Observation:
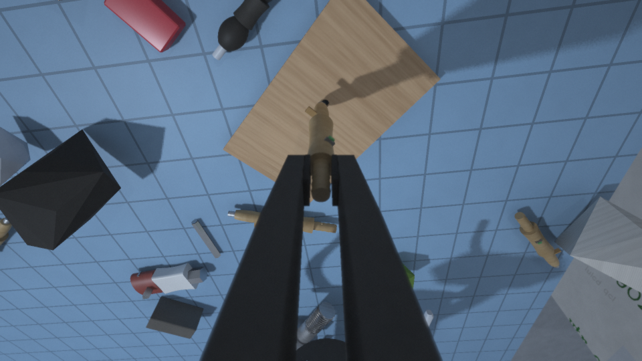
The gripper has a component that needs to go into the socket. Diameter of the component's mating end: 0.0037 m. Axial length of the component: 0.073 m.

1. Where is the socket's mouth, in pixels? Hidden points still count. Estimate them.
(325, 103)
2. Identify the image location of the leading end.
(320, 104)
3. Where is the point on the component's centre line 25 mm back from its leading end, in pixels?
(320, 126)
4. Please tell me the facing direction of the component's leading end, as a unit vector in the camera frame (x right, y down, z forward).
[0.00, -0.59, 0.81]
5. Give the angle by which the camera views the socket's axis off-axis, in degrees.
21
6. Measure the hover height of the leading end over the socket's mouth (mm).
1.6
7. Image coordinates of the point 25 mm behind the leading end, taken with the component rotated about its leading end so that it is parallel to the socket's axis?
(320, 126)
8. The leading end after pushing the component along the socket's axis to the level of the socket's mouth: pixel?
(320, 103)
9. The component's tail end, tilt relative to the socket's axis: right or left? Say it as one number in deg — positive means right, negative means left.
0
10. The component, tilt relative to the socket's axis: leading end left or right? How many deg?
0°
